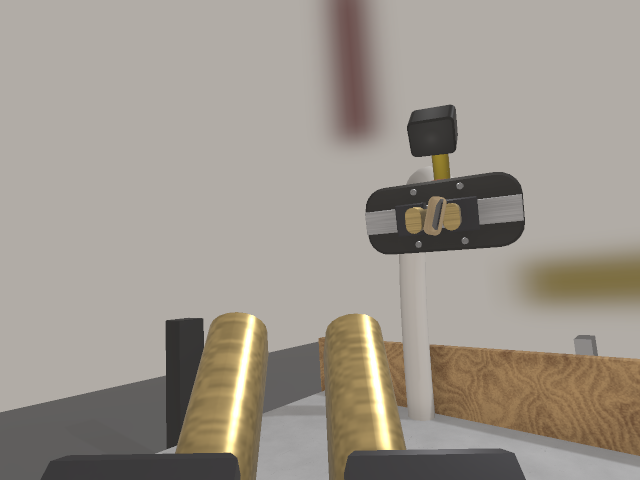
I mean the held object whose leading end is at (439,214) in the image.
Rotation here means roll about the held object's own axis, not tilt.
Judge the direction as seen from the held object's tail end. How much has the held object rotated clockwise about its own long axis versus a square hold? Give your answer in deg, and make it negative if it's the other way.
-16
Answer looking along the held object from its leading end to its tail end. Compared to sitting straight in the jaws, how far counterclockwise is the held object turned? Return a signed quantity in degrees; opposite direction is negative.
-16
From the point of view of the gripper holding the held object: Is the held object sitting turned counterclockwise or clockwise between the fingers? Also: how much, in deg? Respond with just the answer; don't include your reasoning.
16° counterclockwise
